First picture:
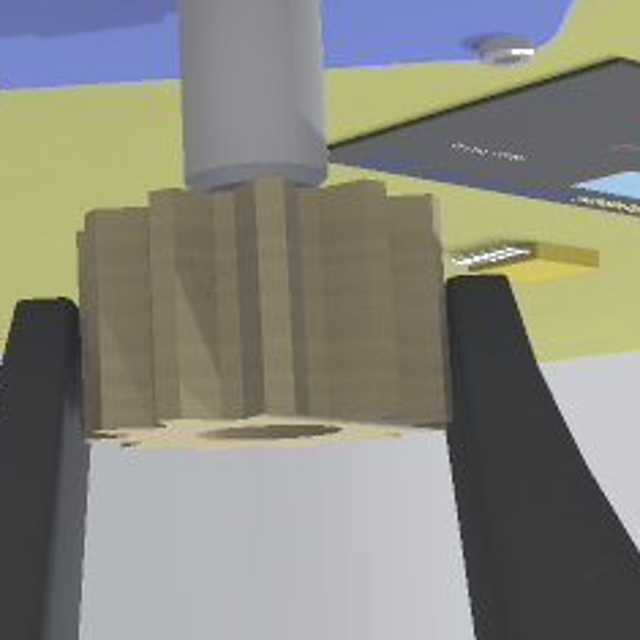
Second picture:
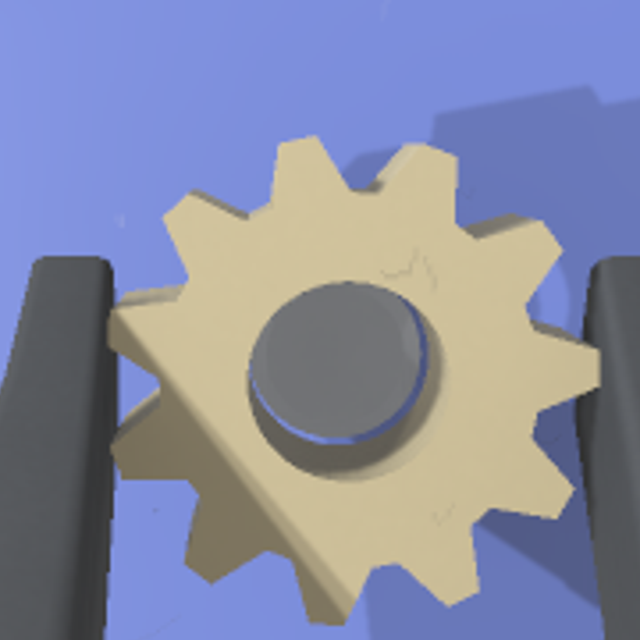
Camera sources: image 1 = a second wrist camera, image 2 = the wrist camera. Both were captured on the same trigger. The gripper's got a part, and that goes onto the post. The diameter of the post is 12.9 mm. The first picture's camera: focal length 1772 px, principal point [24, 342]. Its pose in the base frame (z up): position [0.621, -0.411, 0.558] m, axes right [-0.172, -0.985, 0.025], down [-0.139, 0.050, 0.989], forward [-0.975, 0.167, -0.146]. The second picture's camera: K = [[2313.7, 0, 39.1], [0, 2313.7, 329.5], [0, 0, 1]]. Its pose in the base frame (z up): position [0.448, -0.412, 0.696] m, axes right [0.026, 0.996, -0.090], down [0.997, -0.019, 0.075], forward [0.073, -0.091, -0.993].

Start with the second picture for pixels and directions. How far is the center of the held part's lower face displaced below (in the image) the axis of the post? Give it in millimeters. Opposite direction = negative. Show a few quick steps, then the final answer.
Leading end at [338, 355], post at [335, 354]
Gap along the axis ≈ 2.5 mm
Pushed straight on, it lands at [336, 353]
Its miss has a component of 1.5 px toward the top of the picture
Scale that way ≈ 13.25 px/mm
Offset = 1.5 / 13.25 = 0.1 mm
Answer: -0.1
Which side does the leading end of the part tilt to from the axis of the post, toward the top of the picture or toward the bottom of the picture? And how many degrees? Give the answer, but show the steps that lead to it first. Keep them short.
Leading end at [338, 355]
10 mm back along its center line: [343, 368]
If it were straight, that would be at [343, 368]
The difference has a component of 0.4 px toward the bottom of the picture
At about 14.26 px/mm, that's 0.4 / 14.26 = 0.0 mm
Its rear end leans asin(0.0 / 10) = 0° that way
Answer: 0°
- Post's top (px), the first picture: [256, 193]
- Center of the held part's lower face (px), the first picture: [256, 220]
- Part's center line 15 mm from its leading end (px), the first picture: [264, 385]
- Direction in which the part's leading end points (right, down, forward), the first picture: [-0.03, -0.99, 0.15]
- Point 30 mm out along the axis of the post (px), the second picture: [352, 395]
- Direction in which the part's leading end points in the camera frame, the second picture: [0.09, -0.08, 0.99]
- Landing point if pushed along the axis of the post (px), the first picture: [255, 193]
